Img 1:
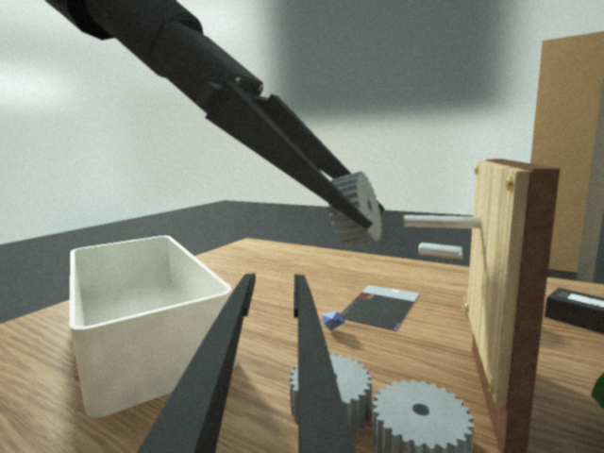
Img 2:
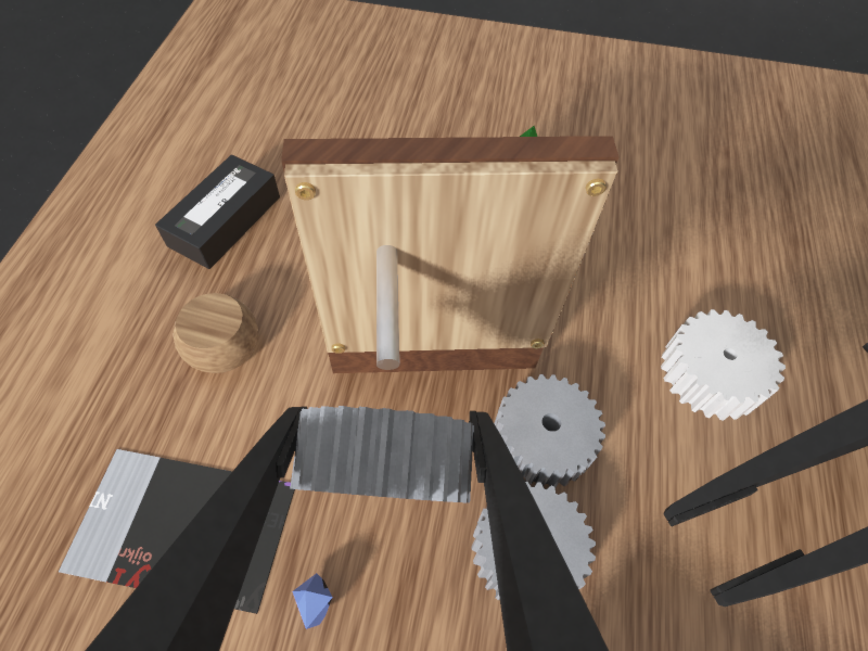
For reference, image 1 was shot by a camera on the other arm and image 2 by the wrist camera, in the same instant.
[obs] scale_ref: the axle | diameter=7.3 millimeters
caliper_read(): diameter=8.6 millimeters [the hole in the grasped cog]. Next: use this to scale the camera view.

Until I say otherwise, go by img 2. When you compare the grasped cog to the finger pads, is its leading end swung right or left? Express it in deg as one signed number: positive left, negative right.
-3
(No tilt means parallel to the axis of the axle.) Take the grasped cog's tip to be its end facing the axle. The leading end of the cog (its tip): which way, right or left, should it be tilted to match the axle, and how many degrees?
Left, 6°
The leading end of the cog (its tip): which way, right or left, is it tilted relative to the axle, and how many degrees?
Right, 6°
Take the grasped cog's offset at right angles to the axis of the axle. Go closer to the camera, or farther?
Farther.
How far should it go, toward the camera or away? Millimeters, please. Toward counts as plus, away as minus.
-9.4 mm
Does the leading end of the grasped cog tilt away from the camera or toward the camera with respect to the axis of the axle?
toward
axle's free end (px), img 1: (404, 220)
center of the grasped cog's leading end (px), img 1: (369, 206)
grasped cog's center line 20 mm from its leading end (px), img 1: (342, 212)
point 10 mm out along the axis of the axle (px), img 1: (388, 220)
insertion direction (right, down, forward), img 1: [0.95, 0.03, -0.31]
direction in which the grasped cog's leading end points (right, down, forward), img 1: [0.86, -0.21, -0.46]
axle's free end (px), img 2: (388, 364)
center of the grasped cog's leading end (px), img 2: (387, 419)
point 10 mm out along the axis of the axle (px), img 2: (388, 393)
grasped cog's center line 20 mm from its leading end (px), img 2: (380, 494)
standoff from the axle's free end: 22.3 mm
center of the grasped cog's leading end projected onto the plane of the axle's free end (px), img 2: (387, 349)
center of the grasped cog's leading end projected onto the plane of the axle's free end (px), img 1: (404, 206)
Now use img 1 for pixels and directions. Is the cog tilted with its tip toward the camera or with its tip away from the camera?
It's tilted 9° with its tip toward the camera.
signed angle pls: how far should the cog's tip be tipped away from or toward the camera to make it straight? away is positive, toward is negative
+9°
